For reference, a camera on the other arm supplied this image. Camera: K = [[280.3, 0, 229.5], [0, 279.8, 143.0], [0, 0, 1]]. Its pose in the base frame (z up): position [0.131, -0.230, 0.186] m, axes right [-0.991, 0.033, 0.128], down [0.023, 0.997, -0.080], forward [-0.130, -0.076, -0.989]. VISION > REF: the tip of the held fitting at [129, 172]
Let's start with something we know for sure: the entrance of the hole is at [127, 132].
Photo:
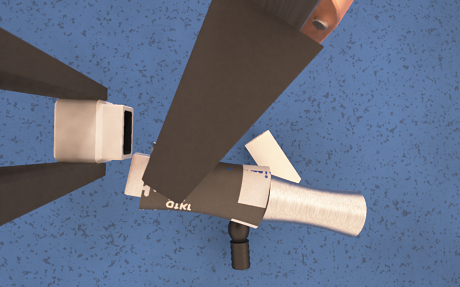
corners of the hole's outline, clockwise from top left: [124, 109], [132, 111], [131, 153], [122, 155]
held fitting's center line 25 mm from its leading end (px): [198, 185]
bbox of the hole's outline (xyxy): [122, 109, 132, 155]
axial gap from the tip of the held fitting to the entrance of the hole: 3 mm
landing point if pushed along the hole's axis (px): [121, 172]
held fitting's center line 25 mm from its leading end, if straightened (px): [200, 175]
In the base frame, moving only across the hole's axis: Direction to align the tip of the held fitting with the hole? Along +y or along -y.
-y
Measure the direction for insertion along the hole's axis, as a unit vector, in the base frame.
[0.99, -0.07, -0.13]
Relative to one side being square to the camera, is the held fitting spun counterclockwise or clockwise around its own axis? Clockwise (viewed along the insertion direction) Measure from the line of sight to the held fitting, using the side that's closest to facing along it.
counterclockwise
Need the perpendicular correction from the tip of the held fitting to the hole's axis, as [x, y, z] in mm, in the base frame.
[-1.5, -14.6, -3.5]
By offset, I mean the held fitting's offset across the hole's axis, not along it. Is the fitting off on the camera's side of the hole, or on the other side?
the camera's side
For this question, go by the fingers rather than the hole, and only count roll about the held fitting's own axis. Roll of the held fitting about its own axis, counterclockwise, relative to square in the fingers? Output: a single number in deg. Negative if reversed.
-1.1
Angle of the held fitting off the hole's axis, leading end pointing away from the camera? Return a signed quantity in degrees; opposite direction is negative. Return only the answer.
-12.8
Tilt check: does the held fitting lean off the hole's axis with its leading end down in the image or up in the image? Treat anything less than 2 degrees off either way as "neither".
up
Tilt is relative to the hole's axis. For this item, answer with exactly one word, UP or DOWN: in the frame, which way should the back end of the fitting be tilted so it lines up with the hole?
UP
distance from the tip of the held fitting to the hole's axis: 15 mm
